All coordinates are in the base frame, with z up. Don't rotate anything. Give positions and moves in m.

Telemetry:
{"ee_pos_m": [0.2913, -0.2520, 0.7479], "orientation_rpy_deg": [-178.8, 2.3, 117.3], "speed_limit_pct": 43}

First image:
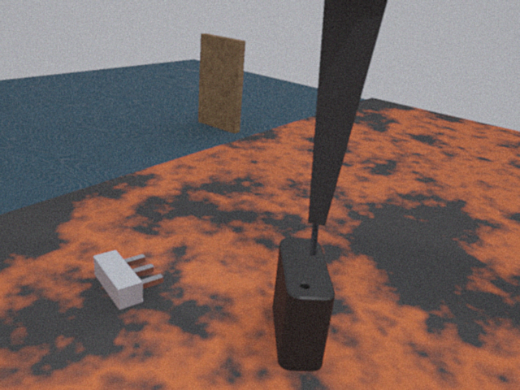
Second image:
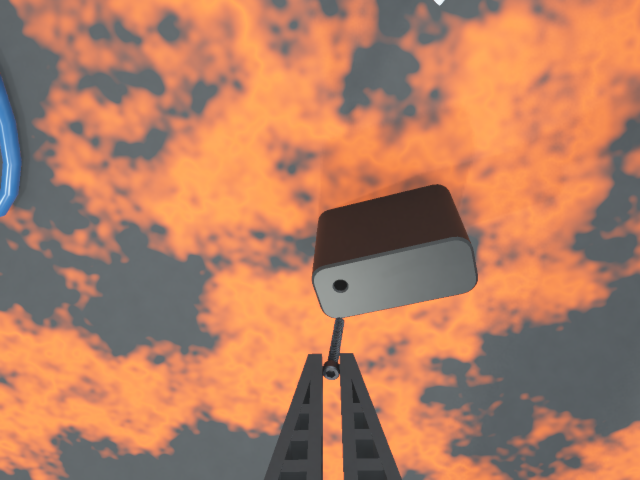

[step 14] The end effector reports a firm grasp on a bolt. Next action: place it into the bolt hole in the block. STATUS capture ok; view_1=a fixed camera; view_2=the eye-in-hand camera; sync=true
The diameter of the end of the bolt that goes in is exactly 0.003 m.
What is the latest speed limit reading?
43%
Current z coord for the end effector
0.7479 m
